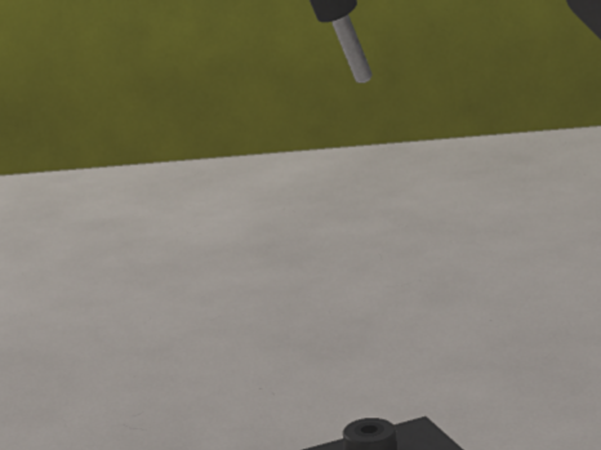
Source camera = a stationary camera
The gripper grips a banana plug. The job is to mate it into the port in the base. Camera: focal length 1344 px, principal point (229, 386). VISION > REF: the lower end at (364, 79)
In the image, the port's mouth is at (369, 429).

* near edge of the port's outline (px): (369, 433)
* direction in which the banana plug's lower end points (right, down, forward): [0.40, 0.71, 0.59]
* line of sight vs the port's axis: 61°
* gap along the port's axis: 88.4 mm
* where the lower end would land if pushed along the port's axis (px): (387, 420)
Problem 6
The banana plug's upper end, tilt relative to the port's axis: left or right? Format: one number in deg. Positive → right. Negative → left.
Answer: -17
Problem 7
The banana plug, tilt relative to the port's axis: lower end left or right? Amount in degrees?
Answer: right, 17°
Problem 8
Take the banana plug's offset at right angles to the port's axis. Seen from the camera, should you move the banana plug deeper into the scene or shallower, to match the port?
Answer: Shallower
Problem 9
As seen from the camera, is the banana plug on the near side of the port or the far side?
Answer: far
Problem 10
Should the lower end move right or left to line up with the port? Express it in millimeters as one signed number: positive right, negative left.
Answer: -4.7
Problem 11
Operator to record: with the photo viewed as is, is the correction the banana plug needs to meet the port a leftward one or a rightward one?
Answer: Leftward
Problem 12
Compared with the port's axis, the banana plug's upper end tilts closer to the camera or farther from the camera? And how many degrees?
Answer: closer, 14°
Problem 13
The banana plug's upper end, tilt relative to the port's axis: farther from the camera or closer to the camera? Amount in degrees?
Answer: closer, 14°
